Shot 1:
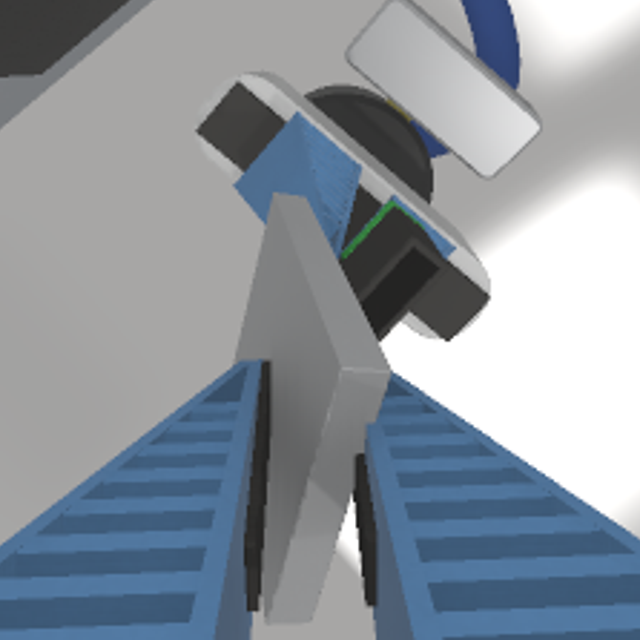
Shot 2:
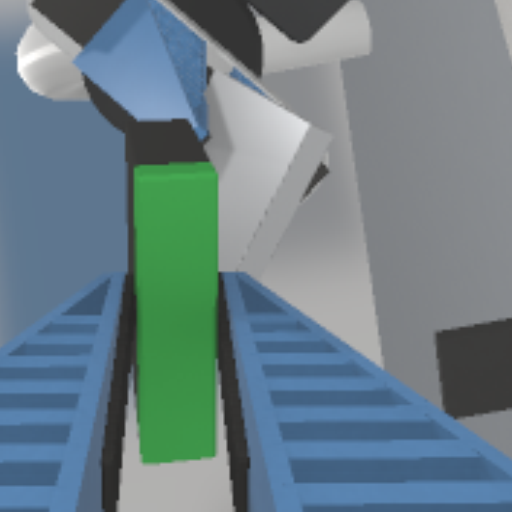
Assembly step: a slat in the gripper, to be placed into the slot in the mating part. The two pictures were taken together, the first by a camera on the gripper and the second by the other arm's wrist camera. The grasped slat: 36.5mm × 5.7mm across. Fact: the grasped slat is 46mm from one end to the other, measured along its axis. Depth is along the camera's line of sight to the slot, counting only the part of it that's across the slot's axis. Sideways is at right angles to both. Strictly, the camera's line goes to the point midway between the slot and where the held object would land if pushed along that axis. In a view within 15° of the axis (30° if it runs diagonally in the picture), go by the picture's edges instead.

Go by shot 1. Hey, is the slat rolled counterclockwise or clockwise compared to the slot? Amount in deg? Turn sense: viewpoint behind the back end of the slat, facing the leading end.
28° counterclockwise
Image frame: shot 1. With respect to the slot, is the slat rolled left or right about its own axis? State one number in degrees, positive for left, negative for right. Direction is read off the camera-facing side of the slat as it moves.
+28
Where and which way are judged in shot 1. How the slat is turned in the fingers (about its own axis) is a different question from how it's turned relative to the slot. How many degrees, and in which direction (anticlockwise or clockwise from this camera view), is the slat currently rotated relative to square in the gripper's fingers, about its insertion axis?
15°, clockwise
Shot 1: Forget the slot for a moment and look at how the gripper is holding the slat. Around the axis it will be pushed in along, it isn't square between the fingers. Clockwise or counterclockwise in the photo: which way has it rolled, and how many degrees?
clockwise, 15 degrees
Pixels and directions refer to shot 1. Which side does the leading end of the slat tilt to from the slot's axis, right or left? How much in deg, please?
8° left
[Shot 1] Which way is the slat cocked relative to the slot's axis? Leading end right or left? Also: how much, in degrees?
8° left
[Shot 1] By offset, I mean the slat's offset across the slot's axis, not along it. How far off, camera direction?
15 mm too close to the camera.
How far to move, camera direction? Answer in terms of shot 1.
15 mm away from the camera.
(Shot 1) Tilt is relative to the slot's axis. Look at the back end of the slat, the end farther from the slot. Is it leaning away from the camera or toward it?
Away
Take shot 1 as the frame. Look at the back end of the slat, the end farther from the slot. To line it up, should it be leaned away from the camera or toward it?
Toward it
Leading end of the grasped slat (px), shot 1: [266, 288]
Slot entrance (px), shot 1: [361, 328]
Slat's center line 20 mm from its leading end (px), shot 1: [285, 359]
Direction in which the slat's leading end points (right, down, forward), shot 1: [-0.21, -0.34, 0.92]
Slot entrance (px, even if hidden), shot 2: [159, 240]
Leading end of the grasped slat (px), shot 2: [276, 219]
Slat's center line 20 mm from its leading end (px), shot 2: [233, 179]
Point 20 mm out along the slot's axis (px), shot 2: [148, 192]
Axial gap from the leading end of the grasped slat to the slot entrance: 9 mm
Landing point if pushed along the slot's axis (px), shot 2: [291, 242]
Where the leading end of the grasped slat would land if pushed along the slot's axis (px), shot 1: [267, 268]
